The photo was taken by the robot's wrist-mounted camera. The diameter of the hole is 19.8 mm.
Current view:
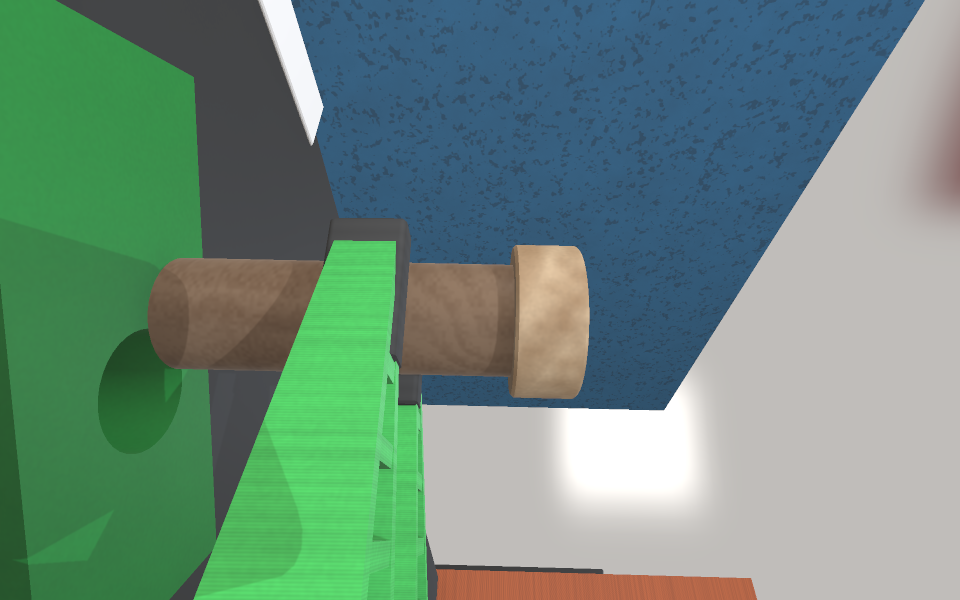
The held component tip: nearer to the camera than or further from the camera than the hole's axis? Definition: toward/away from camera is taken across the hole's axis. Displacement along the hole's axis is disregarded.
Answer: further
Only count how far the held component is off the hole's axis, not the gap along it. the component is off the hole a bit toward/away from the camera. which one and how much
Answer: away, 5.8 mm
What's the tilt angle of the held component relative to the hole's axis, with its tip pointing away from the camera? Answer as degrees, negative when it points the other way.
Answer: 0
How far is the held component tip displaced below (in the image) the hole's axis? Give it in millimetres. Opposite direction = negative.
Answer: -12.9
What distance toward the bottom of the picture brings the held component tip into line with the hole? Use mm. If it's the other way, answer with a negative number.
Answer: 12.9
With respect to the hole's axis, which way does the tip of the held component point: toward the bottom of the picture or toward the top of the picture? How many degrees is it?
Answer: 0°
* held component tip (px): (184, 313)
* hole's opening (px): (145, 390)
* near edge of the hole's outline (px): (98, 394)
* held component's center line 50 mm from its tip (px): (470, 319)
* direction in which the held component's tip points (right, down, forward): [-1.00, -0.02, 0.01]
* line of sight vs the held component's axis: 59°
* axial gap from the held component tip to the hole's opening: 1.8 mm
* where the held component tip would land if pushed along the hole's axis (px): (174, 313)
